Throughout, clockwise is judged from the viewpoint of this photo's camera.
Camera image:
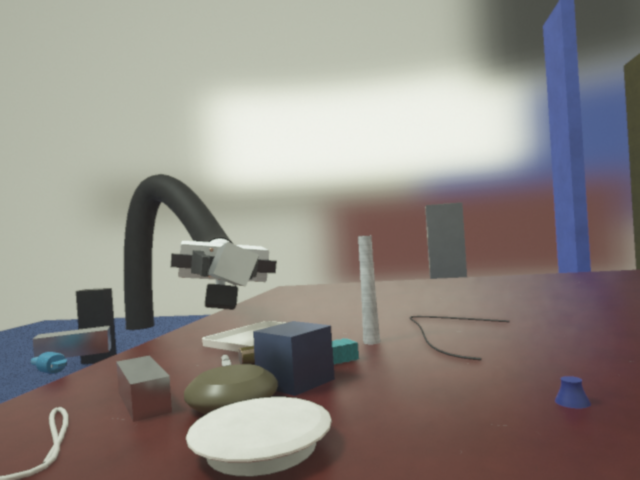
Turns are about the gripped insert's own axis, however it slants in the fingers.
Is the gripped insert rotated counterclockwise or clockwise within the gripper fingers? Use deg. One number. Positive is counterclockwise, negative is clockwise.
-19
